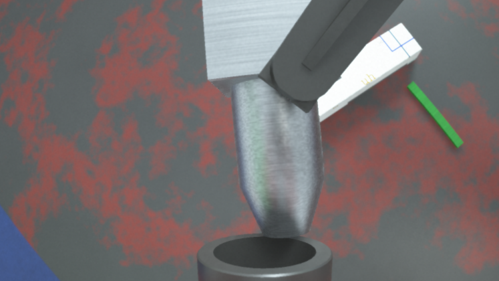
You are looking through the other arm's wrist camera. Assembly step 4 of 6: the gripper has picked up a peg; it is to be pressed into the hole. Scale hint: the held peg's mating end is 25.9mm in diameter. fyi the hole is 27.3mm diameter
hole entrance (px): [264, 250]
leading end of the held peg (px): [286, 231]
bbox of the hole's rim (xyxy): [213, 236, 316, 268]
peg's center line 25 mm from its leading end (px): [279, 150]
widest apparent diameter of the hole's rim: 103 px
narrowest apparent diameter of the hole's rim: 32 px
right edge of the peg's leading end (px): [309, 229]
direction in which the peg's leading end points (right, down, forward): [0.09, 0.99, 0.11]
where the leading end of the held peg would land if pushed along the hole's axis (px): [286, 234]

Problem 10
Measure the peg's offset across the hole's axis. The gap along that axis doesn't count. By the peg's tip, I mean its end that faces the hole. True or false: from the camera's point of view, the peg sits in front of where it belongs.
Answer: False

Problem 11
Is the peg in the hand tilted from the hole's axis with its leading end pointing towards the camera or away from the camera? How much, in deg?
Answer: 1 degree towards
